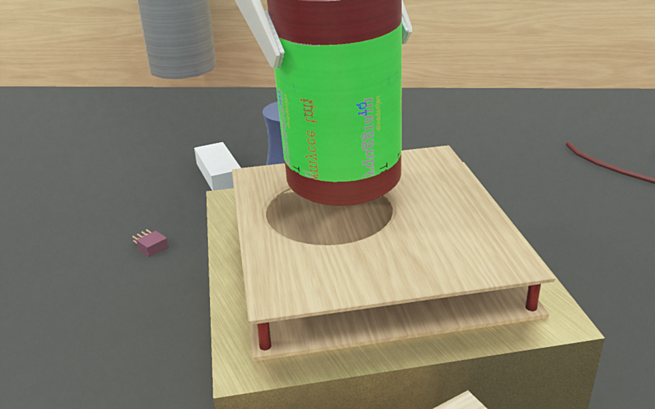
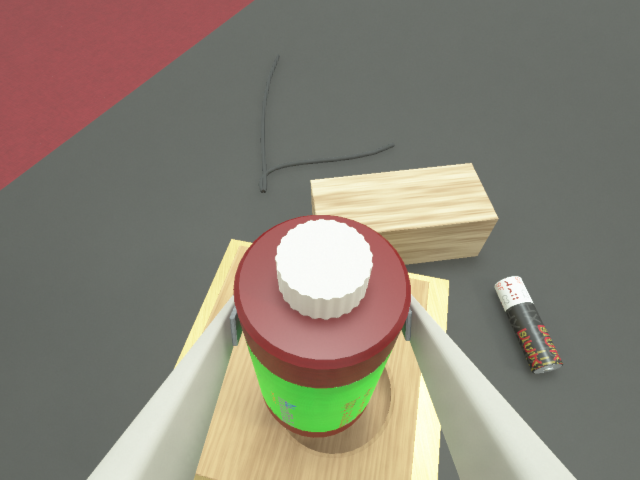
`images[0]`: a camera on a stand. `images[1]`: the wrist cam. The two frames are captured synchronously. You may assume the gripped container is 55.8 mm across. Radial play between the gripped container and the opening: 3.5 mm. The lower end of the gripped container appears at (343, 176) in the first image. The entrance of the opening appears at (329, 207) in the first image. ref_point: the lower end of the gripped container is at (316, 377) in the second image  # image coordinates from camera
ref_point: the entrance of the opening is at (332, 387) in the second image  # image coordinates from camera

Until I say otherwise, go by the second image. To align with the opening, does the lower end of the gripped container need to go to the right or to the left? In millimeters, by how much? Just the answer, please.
right, 8 mm
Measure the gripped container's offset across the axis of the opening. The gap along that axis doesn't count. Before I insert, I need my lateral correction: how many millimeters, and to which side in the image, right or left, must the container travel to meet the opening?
8 mm, right
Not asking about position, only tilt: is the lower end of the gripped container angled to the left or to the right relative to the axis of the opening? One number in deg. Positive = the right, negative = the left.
-2.6
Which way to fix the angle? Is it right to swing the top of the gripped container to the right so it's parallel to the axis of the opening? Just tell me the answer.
no
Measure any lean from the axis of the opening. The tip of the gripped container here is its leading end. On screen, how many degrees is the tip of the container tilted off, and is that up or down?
2.3°, down
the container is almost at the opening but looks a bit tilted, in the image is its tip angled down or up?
its tip is angled down.
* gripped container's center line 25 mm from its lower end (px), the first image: (341, 130)
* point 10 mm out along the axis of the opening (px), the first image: (328, 190)
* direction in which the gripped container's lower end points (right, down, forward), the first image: [0.06, 0.84, 0.55]
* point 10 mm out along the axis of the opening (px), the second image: (332, 382)
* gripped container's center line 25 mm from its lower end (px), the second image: (317, 360)
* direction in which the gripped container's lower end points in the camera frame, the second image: [-0.03, 0.60, 0.80]
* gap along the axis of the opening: 16 mm
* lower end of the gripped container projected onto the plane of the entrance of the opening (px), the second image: (317, 386)
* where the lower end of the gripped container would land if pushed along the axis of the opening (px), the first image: (344, 204)
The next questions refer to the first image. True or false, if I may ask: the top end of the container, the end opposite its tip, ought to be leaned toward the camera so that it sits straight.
False
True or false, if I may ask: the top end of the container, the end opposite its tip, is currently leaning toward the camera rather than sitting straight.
True
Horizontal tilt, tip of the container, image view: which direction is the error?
Right
